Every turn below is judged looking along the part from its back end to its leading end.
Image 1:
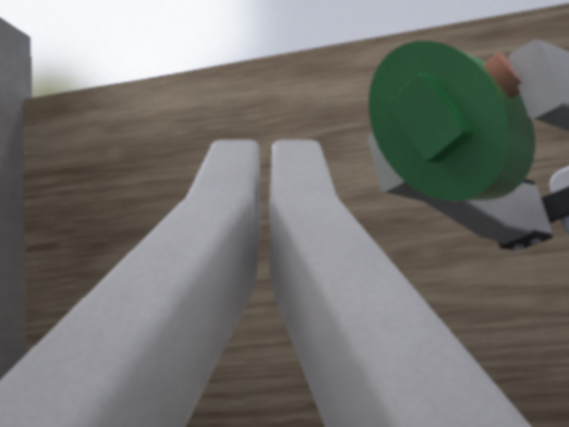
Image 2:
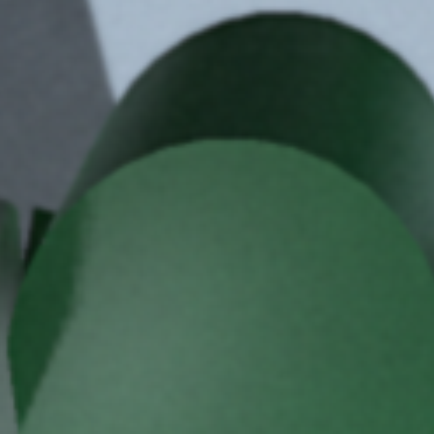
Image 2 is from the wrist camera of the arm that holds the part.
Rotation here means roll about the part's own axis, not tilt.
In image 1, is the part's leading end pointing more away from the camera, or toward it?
toward

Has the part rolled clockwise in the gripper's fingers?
yes

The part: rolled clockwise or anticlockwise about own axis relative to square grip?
clockwise
